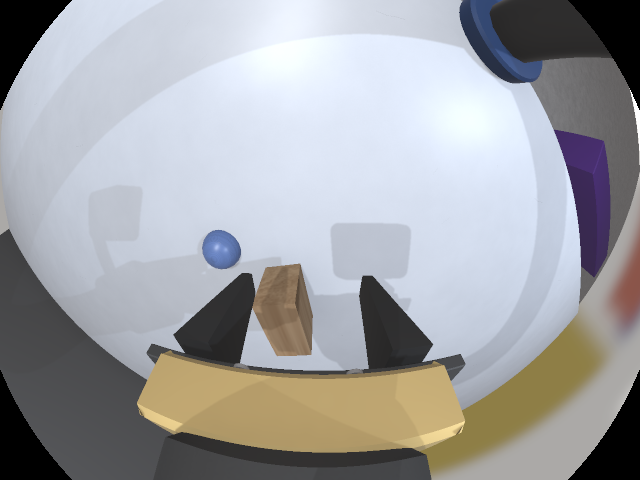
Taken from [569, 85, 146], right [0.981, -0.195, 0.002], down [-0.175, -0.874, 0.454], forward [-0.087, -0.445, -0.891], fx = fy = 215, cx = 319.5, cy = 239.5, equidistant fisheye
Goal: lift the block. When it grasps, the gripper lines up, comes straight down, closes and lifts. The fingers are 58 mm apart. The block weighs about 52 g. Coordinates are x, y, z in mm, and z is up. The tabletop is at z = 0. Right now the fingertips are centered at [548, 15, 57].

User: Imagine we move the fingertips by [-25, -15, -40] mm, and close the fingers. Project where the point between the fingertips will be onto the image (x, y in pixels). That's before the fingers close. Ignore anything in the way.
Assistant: [280, 271]

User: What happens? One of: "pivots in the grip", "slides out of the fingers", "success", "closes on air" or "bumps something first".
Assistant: success

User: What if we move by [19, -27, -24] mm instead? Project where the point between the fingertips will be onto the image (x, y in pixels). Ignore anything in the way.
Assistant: [344, 288]

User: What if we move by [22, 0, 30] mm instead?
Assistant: [355, 322]

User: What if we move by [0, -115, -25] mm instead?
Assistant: [335, 357]

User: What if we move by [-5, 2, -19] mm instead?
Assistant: [300, 265]
